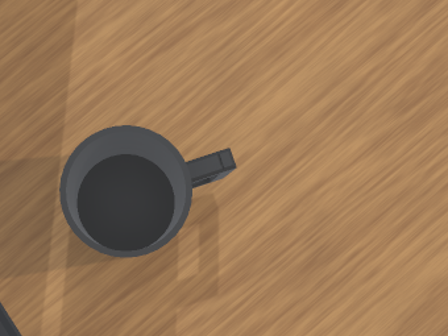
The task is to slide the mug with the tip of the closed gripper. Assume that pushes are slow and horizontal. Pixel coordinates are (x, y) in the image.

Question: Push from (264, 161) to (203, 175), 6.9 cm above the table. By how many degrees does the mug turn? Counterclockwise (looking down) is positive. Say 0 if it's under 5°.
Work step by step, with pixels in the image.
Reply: In the image, it goes mostly left.
The center of mass is at (135, 194). Projected to the push's height, it's at (136, 190).
The push's line passes through the center of mass.
Pushing left, through the center of mass, slides it with almost no turn.
Answer: 0
